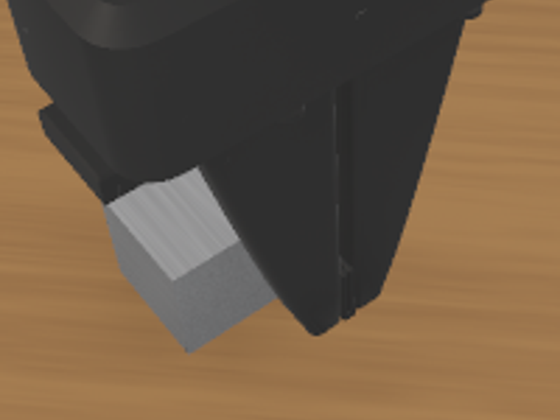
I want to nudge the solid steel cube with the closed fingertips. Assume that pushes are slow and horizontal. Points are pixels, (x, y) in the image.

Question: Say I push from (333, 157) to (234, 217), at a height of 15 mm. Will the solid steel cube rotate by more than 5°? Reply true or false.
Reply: false

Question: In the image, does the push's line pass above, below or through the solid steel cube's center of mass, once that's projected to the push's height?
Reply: Through it

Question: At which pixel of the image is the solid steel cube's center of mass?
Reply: (200, 242)

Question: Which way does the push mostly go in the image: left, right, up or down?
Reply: left
